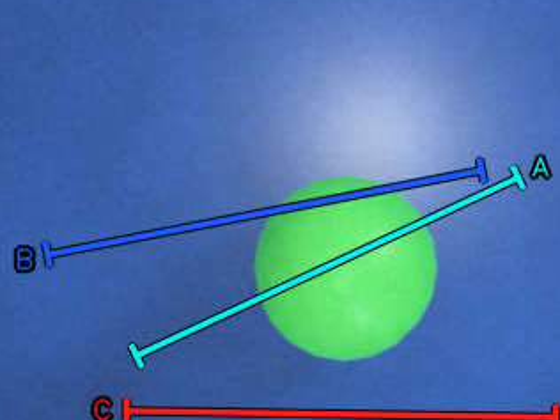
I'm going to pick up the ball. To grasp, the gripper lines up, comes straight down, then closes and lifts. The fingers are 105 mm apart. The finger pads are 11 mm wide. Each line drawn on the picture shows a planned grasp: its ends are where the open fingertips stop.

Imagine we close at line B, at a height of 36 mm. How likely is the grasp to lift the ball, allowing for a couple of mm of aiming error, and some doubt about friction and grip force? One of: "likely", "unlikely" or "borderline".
unlikely
